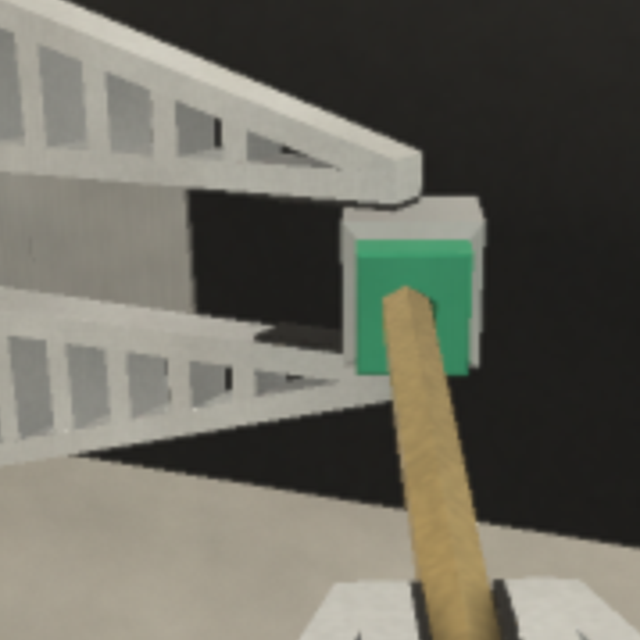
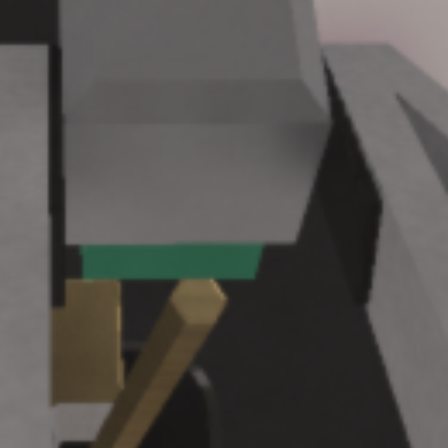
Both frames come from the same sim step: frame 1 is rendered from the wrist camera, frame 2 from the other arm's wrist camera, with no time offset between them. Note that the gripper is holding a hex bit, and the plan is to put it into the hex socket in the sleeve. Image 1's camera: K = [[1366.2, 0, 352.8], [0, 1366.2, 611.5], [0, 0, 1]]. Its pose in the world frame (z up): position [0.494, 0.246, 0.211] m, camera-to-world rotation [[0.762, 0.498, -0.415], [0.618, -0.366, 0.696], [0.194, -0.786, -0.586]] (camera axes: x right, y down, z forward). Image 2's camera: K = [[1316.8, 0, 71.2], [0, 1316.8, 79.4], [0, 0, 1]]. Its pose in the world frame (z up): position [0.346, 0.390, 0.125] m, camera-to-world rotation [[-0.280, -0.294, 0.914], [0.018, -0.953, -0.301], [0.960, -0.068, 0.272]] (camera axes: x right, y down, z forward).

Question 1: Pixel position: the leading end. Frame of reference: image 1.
(405, 309)
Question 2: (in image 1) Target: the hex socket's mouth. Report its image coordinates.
(413, 316)
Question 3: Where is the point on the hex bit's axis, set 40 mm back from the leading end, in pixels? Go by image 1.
(445, 546)
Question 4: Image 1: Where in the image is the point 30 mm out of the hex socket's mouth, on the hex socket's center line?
(419, 412)
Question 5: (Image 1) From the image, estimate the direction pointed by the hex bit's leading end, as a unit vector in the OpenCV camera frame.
[-0.03, -0.56, 0.83]
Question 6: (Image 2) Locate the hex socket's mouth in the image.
(163, 211)
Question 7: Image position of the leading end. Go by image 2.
(199, 298)
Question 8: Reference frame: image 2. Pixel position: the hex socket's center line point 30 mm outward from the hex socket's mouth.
(141, 376)
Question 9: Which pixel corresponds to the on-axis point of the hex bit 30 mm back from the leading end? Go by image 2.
(129, 417)
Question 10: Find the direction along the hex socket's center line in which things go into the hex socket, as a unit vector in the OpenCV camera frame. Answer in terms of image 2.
[0.01, -0.58, -0.81]
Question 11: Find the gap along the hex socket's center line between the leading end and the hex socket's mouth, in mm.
12 mm
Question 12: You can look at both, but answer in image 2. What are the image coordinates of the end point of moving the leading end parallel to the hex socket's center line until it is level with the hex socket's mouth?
(214, 222)
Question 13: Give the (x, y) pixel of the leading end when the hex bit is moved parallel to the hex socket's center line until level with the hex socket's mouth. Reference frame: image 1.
(403, 278)
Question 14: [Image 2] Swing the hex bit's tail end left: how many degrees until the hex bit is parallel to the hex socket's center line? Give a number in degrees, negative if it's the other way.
-8
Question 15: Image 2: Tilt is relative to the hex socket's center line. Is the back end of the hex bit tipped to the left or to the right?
left
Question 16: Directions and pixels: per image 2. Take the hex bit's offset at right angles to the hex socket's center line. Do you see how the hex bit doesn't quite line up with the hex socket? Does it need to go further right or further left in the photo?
It needs to go further left.
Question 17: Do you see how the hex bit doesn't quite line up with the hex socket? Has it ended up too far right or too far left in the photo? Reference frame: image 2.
It's ended up too far right.
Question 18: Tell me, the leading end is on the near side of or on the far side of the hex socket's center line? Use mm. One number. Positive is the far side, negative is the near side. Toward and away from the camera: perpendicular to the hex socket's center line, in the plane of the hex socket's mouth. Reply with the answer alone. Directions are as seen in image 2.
0
